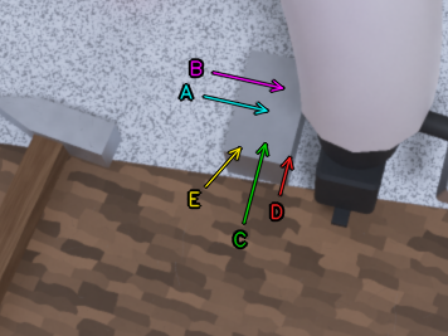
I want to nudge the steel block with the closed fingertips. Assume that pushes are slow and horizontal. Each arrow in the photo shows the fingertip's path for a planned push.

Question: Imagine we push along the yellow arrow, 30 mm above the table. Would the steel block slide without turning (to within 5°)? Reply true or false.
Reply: true
